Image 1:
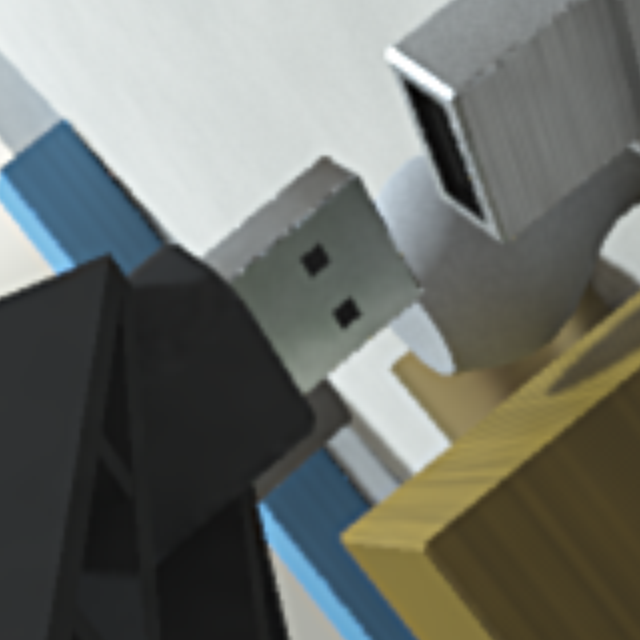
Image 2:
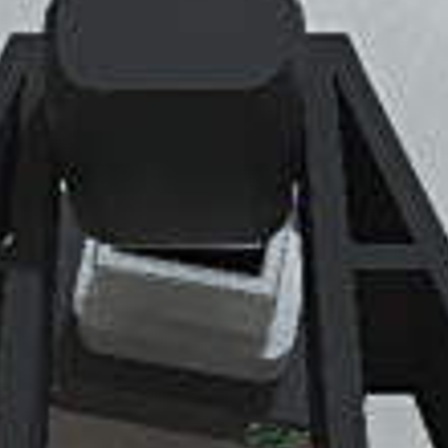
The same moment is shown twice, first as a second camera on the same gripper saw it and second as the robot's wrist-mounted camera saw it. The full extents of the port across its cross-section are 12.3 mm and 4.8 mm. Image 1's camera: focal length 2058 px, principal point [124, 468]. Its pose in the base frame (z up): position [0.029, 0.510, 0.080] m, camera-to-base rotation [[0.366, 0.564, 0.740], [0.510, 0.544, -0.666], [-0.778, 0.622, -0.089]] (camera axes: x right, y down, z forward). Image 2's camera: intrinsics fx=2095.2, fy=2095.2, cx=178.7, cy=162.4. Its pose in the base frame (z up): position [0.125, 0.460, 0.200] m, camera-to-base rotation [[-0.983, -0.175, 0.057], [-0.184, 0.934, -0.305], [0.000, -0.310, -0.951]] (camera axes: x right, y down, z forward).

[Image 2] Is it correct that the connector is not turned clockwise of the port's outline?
Yes
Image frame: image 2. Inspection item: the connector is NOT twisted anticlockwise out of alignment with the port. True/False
False
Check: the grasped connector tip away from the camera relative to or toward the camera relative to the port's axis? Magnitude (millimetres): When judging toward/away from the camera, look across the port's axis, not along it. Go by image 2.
toward, 1 mm
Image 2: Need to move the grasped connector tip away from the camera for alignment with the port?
yes
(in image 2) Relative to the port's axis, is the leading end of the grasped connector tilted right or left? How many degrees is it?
right, 1.2°
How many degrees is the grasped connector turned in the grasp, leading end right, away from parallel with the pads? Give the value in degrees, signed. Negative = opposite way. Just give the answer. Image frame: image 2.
1.2
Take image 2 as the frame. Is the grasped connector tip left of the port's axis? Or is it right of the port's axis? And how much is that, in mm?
left, 1 mm
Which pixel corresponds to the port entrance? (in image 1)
[445, 151]
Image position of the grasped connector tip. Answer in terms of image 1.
[375, 224]
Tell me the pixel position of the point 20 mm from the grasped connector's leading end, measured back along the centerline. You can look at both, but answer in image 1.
[159, 406]
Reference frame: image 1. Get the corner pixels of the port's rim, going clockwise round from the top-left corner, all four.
[401, 75], [444, 105], [487, 223], [446, 193]
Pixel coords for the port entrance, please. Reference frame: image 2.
[192, 237]
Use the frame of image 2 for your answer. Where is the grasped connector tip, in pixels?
[185, 222]
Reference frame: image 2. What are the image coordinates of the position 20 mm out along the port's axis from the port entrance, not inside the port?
[194, 161]
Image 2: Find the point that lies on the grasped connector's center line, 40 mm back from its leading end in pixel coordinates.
[173, 43]
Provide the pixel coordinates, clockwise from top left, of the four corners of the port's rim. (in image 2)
[124, 196], [271, 223], [261, 278], [113, 251]
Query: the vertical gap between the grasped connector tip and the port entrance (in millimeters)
7 mm
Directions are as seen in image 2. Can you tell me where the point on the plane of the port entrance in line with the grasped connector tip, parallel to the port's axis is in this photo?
[185, 247]
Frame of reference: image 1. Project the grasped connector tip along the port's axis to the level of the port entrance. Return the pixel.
[455, 161]
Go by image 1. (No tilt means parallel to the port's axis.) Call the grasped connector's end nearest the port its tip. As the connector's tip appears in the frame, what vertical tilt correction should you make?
Tip tilted down
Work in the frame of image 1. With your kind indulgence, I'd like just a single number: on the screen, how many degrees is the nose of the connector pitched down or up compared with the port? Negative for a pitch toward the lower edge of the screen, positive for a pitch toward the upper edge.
+1.5°
